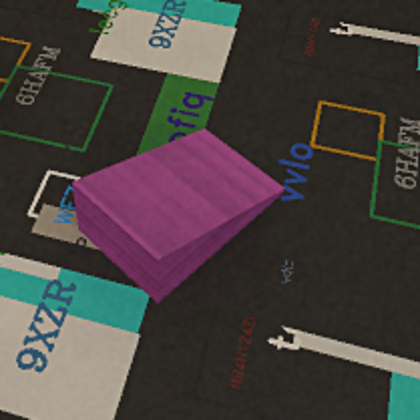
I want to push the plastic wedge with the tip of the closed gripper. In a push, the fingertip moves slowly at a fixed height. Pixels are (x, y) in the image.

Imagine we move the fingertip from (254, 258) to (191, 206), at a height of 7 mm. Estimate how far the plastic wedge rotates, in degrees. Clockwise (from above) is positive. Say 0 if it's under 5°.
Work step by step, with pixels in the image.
In the image, it goes mostly left.
The center of mass is at (165, 210). Projected to the push's height, it's at (164, 217).
The push's line passes above the center of mass.
Pushing left, above the center of mass, turns it counterclockwise.
Answer: -29
